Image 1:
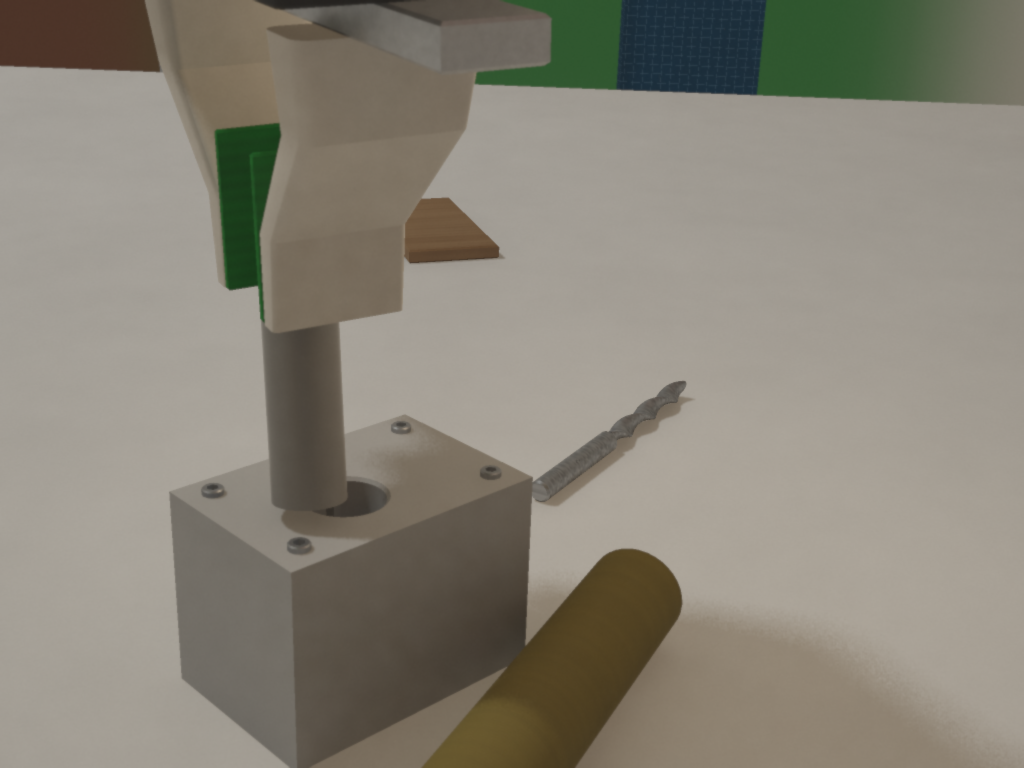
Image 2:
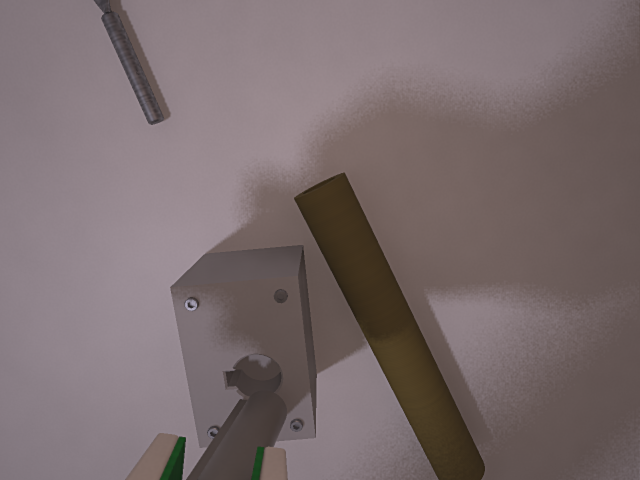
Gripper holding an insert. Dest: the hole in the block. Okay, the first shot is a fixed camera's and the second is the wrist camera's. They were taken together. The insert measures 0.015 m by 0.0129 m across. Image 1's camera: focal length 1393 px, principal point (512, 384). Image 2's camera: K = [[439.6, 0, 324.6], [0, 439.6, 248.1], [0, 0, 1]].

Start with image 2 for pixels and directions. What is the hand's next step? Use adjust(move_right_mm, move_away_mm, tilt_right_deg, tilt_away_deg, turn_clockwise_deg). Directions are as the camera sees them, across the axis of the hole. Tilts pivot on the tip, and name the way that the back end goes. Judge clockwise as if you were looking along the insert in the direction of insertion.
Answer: adjust(-5.0, -8.1, 10, 1, -14)
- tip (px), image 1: (309, 499)
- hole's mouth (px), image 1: (345, 496)
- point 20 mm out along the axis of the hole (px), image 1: (344, 392)
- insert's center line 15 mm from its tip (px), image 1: (305, 414)
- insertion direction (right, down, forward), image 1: [-0.03, 0.92, 0.38]
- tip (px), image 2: (266, 410)
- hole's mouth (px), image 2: (257, 377)
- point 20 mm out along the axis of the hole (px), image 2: (246, 417)
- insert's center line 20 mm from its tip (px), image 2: (244, 451)
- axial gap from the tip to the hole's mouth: 3.3 mm
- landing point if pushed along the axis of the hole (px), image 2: (267, 403)
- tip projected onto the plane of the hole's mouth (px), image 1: (309, 516)
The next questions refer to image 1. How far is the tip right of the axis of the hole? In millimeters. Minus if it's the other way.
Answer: -6.2
